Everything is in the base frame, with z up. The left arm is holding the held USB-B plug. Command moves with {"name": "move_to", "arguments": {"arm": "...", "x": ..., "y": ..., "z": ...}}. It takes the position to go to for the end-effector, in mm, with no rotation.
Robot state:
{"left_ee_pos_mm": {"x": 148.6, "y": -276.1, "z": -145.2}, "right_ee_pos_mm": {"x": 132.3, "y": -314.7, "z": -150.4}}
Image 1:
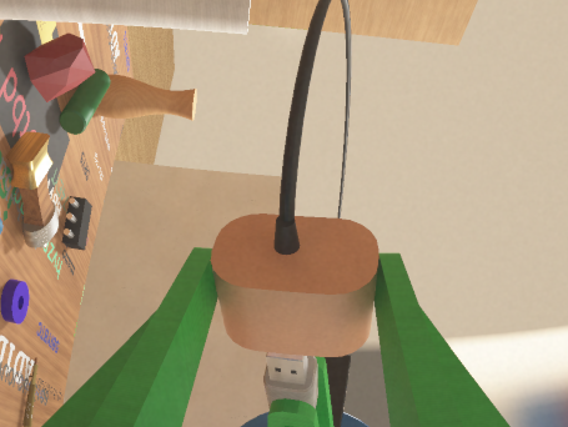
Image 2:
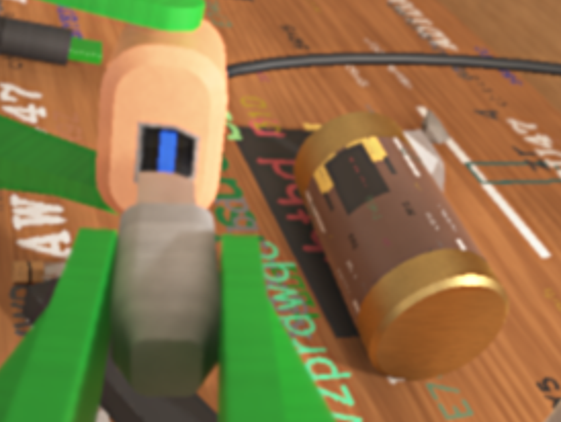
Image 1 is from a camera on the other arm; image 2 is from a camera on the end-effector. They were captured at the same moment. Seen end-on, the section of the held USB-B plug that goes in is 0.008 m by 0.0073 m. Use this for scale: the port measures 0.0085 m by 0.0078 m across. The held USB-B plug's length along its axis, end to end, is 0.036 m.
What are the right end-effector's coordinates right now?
{"x": 132.3, "y": -314.7, "z": -150.4}
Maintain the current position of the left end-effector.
{"name": "move_to", "arguments": {"arm": "left", "x": 148.6, "y": -276.1, "z": -145.2}}
